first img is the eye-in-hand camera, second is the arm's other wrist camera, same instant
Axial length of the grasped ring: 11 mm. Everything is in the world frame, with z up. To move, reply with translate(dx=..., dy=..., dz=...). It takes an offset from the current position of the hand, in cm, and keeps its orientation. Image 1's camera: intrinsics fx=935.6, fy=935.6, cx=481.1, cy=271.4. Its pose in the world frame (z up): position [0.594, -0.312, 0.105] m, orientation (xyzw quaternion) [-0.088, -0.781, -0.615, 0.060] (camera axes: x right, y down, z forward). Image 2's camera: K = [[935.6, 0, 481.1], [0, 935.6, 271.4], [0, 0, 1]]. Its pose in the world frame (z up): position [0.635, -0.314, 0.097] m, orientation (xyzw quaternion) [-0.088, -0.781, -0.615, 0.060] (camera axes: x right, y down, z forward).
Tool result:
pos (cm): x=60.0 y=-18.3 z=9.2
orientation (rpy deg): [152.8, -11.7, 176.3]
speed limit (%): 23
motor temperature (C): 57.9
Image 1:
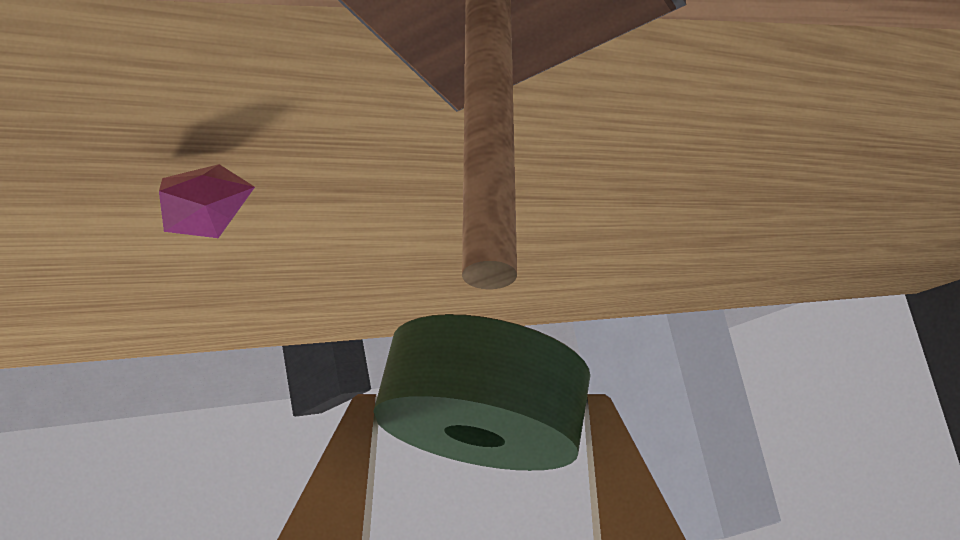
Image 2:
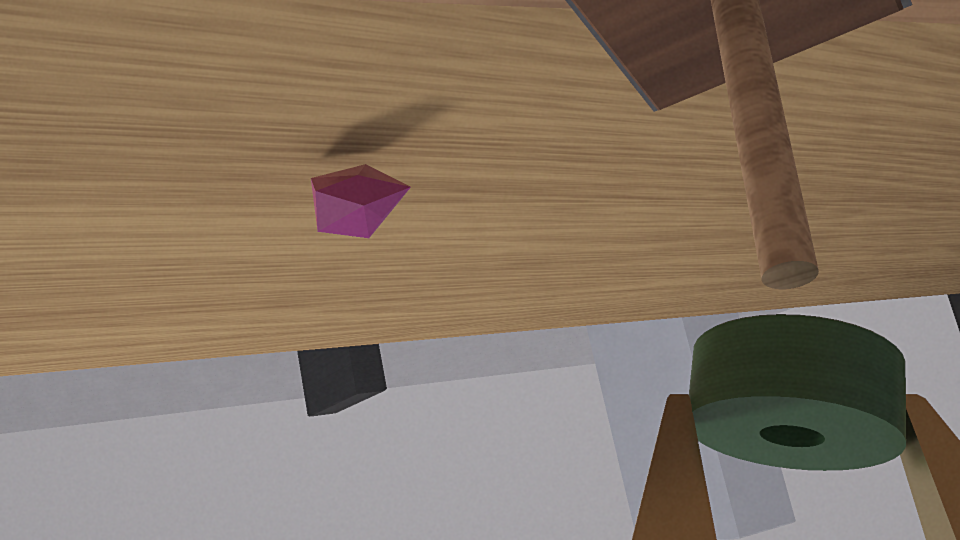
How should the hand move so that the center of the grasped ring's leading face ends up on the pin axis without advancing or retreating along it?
translate(dx=0.0, dy=-0.4, dz=-0.1)
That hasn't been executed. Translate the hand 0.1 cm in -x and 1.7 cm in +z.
translate(dx=-0.1, dy=0.0, dz=1.7)
